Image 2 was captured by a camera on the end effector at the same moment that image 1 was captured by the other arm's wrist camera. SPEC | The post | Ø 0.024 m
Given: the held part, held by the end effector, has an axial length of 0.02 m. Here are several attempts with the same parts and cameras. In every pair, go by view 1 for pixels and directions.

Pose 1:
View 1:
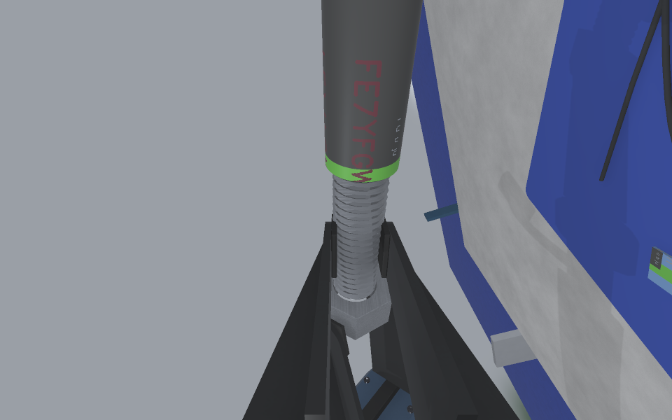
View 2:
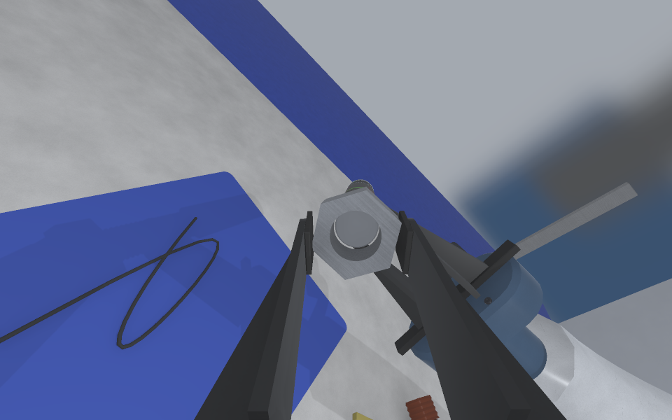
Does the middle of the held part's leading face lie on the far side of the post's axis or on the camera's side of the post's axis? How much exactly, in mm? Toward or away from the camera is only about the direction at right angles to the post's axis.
0.0 mm
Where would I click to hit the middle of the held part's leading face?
[354, 283]
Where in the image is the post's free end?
[354, 282]
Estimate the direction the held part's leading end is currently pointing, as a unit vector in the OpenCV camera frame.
[0.00, -0.78, -0.63]
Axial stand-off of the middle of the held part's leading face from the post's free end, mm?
0.2 mm

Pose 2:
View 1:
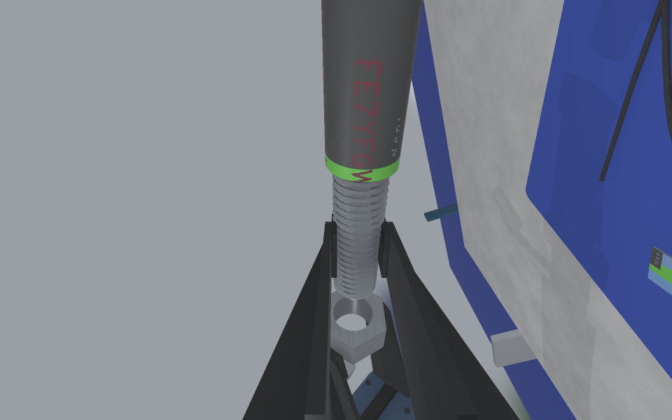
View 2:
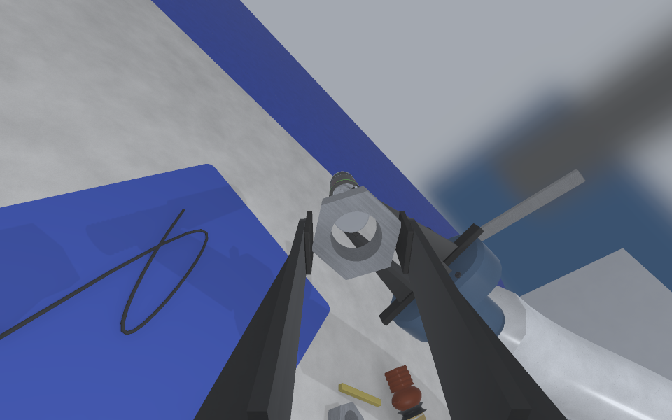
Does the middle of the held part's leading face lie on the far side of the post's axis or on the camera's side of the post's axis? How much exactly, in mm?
0.0 mm
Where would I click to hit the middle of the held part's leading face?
[352, 312]
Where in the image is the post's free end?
[354, 282]
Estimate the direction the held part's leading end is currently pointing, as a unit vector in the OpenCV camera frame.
[0.00, -0.78, -0.63]
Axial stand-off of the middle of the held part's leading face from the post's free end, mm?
28.7 mm

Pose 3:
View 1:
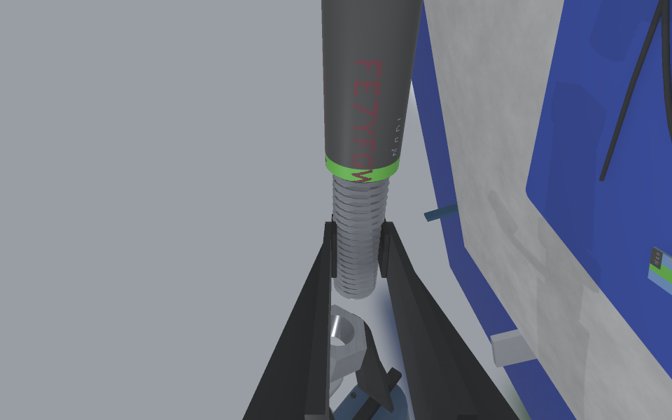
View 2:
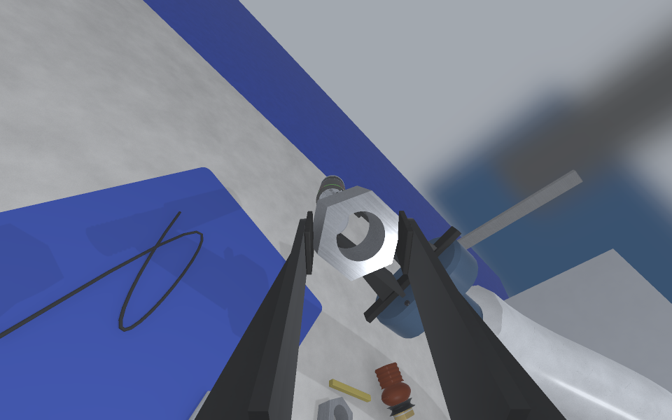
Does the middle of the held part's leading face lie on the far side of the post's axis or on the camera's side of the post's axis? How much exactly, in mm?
Camera's side, 3.2 mm
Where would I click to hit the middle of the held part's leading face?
[335, 329]
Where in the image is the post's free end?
[354, 282]
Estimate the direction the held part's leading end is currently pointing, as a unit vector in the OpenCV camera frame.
[0.18, -0.87, -0.45]
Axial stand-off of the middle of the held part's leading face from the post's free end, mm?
43.4 mm

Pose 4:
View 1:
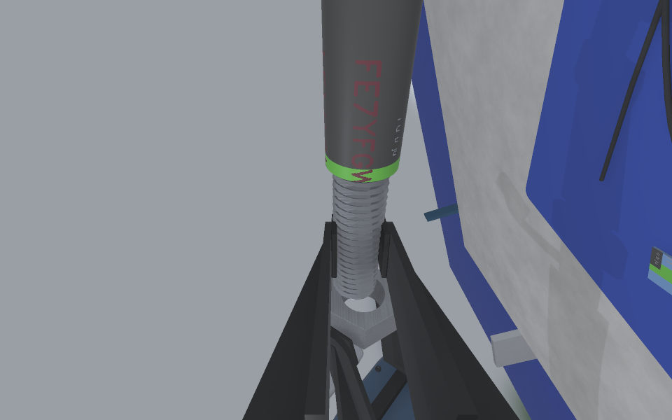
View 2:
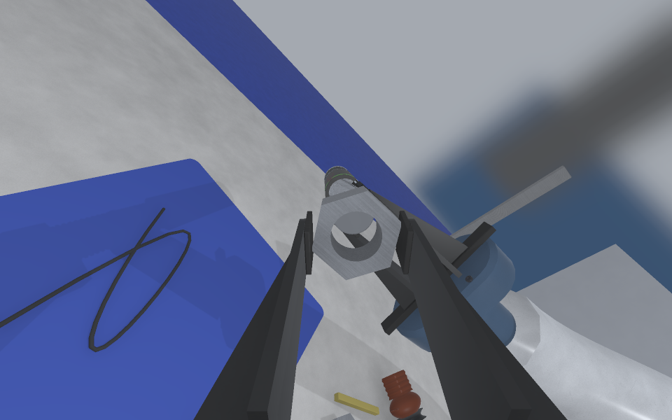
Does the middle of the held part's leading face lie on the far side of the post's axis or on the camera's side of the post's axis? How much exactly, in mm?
Camera's side, 3.5 mm
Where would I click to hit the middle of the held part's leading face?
[362, 292]
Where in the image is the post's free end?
[354, 282]
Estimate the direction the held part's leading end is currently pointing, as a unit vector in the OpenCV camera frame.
[-0.02, -0.76, -0.65]
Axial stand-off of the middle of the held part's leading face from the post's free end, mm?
3.2 mm

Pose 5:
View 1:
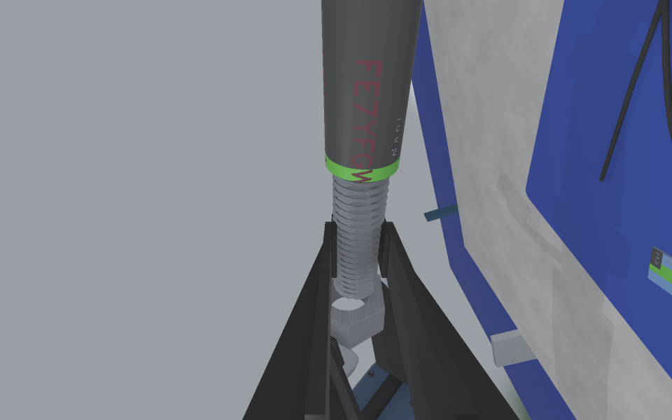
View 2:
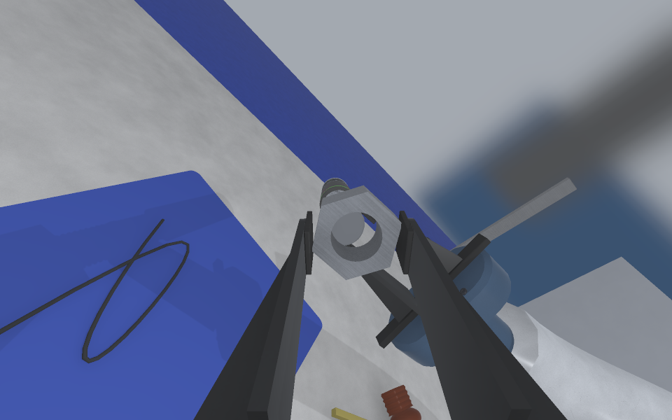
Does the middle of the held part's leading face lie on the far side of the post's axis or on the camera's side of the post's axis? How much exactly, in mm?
Camera's side, 4.0 mm
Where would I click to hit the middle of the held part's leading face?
[347, 291]
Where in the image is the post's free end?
[354, 282]
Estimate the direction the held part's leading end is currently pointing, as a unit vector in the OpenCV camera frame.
[-0.05, -0.79, -0.60]
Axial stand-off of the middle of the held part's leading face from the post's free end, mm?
2.9 mm
